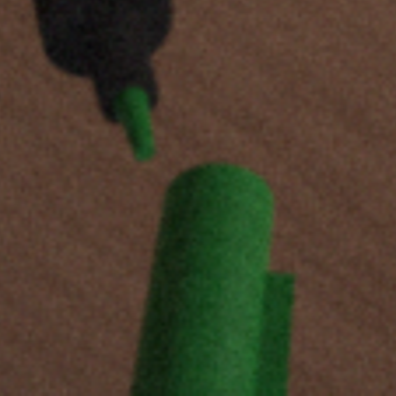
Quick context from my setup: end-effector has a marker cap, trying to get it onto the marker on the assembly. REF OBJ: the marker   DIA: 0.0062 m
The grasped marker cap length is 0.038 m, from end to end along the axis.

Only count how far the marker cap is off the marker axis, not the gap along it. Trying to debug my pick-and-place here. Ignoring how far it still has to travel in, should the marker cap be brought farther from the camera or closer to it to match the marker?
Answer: Closer
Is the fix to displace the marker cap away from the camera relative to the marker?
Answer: No
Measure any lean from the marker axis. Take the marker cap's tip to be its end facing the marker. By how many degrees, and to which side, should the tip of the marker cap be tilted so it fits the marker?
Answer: 20° to the left
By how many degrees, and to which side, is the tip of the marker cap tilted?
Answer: 20° to the right
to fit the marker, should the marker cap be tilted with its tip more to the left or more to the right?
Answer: left
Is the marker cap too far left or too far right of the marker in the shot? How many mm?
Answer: Right, 4.8 mm
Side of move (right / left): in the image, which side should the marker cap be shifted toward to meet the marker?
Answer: Left
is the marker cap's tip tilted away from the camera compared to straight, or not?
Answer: yes
